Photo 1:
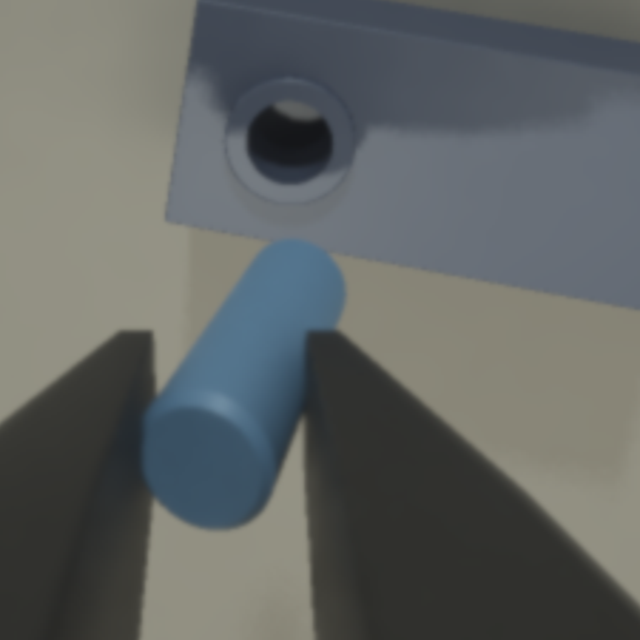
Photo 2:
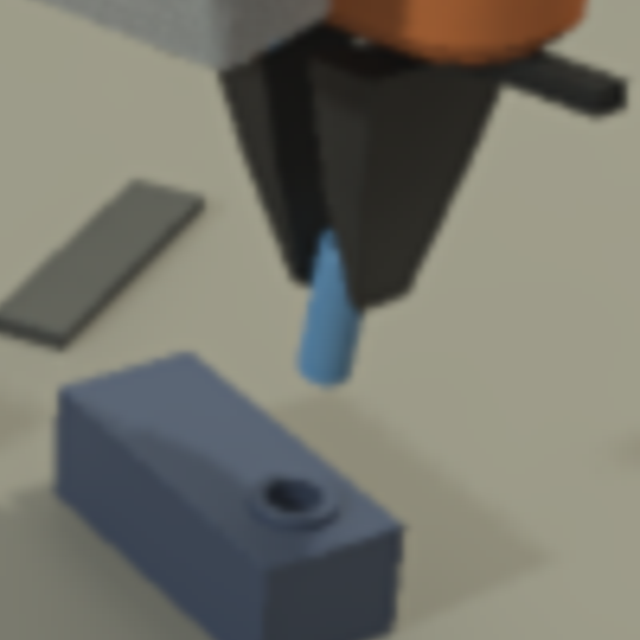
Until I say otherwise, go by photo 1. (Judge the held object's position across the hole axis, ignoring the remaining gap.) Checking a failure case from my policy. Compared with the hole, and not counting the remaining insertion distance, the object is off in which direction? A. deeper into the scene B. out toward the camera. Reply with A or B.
A
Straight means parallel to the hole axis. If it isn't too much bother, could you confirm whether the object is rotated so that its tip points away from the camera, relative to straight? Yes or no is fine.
Yes
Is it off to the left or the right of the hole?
right
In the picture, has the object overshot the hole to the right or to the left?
It has overshot to the right.
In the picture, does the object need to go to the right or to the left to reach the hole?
It needs to go to the left.
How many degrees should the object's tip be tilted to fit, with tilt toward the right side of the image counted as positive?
-11°
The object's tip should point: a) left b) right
a
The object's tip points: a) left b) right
b
